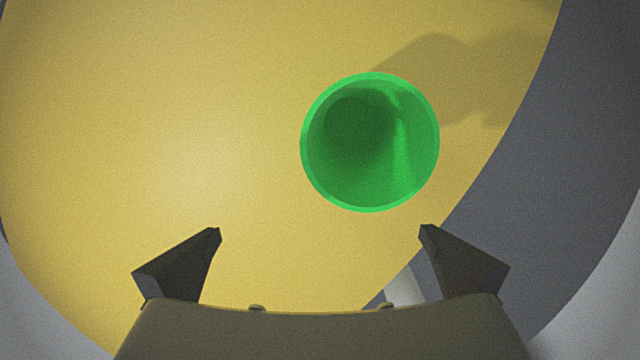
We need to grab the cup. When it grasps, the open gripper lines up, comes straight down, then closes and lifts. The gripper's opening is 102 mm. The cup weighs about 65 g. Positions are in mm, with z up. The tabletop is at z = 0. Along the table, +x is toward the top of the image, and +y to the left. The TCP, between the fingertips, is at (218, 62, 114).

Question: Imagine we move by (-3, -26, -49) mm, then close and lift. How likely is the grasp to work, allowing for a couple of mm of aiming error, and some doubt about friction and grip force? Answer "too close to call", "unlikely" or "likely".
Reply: unlikely

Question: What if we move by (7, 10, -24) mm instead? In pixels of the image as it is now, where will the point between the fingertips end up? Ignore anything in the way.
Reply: (301, 200)

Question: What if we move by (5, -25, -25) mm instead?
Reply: (363, 202)

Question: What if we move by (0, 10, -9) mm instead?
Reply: (300, 225)

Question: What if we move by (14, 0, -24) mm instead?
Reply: (319, 189)
